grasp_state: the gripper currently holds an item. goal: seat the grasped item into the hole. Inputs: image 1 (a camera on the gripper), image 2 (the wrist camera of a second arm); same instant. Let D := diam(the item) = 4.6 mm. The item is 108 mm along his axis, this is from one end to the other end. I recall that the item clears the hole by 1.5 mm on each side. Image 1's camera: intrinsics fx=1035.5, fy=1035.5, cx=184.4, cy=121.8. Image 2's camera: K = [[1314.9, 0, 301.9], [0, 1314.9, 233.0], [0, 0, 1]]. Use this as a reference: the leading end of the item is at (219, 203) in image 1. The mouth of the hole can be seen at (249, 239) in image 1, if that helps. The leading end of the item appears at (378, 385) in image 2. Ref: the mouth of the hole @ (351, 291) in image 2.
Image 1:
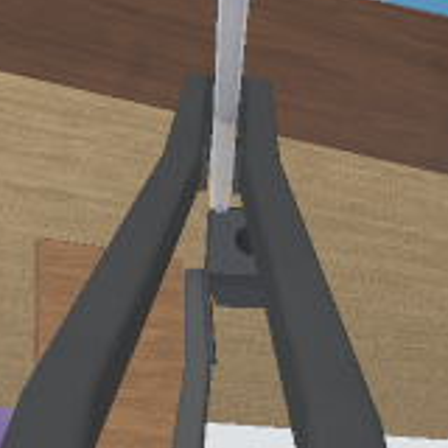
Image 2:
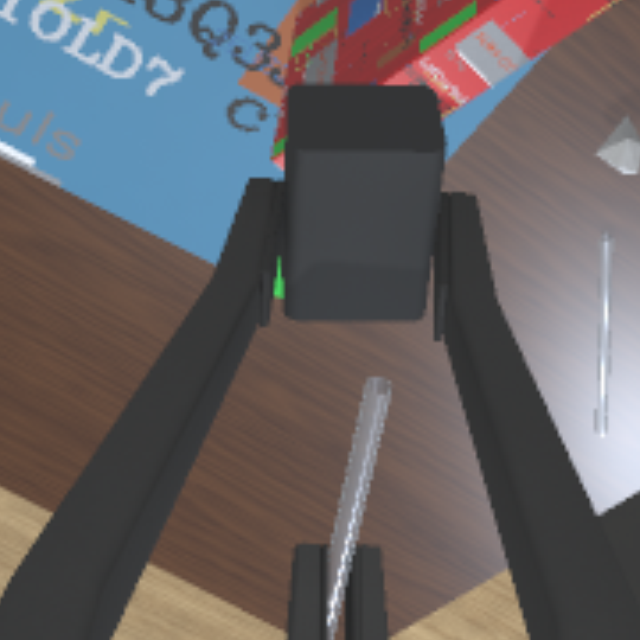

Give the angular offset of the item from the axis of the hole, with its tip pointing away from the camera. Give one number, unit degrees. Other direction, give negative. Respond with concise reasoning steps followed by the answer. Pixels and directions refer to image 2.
Tip at (378, 385)
50 mm back along its center line: (337, 569)
If it were straight, that would be at (359, 568)
The difference has a component of 4.3 px closer to the camera
At about 4.17 px/mm, that's 4.3 / 4.17 = 1.0 mm
Its tail end leans asin(1.0 / 50) = 1° that way, so its tip points farther from the camera
Answer: 1
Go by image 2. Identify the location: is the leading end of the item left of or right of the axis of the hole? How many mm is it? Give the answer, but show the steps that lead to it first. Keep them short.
Tip at (378, 385), hole at (351, 291)
Gap along the axis ≈ 22.2 mm
Pushed straight in, it lands at (389, 286)
Its miss has a component of 37.5 px right
Scale that way ≈ 6.22 px/mm
Offset = 37.5 / 6.22 = 6.0 mm
Answer: Right, 6.0 mm
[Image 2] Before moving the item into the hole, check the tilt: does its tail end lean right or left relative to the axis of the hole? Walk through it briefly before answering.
Tip at (378, 385)
50 mm back along its center line: (337, 569)
If it were straight, that would be at (359, 568)
The difference has a component of 22.2 px left
At about 5.14 px/mm, that's 22.2 / 5.14 = 4.3 mm
Its tail end leans asin(4.3 / 50) = 5° that way, so its tip points right
Answer: Left
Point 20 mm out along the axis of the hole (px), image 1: (246, 212)
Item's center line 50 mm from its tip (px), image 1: (225, 112)
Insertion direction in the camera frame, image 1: [0.09, 0.43, 0.90]
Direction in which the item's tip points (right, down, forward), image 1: [0.01, 0.41, 0.91]
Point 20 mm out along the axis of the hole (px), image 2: (343, 381)
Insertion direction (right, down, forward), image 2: [0.04, -0.79, -0.62]
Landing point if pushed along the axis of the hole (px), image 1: (225, 234)
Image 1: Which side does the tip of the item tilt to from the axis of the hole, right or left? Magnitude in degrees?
Left, 5°
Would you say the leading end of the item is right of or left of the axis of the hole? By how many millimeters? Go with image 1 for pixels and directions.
Left, 5.9 mm
